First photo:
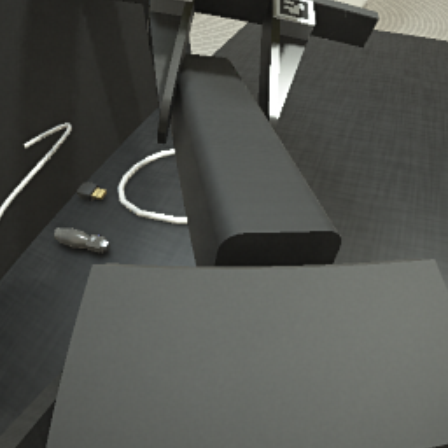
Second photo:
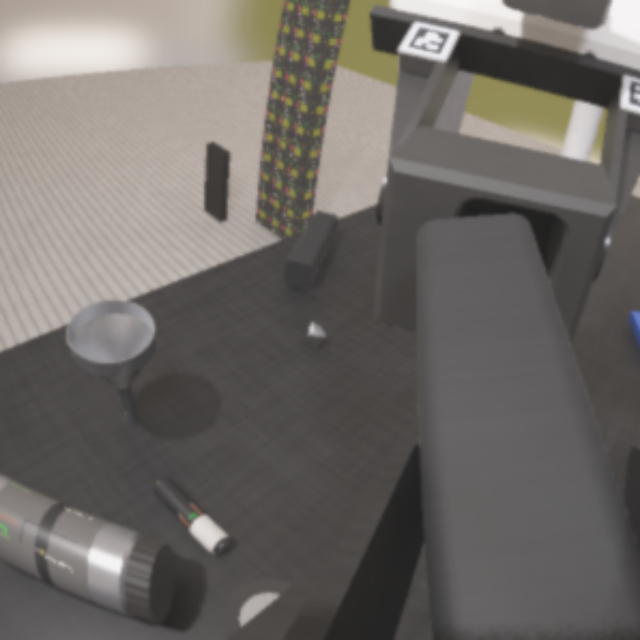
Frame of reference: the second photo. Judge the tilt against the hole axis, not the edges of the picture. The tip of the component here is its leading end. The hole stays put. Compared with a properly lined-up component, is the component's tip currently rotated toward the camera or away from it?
The tip is rotated 5° toward the camera.
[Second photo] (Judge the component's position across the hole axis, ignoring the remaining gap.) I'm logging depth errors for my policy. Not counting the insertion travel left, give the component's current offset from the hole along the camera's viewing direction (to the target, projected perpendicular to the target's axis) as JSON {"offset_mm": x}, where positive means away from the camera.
{"offset_mm": -1.2}
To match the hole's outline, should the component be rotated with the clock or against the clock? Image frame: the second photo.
with
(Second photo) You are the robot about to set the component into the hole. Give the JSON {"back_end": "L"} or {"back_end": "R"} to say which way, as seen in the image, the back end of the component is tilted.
{"back_end": "R"}
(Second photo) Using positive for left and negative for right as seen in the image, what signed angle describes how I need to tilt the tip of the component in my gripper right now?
-13°
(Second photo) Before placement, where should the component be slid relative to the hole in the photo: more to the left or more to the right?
It should be slid more to the right.
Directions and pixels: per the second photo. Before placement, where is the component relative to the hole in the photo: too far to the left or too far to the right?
It's too far to the left.
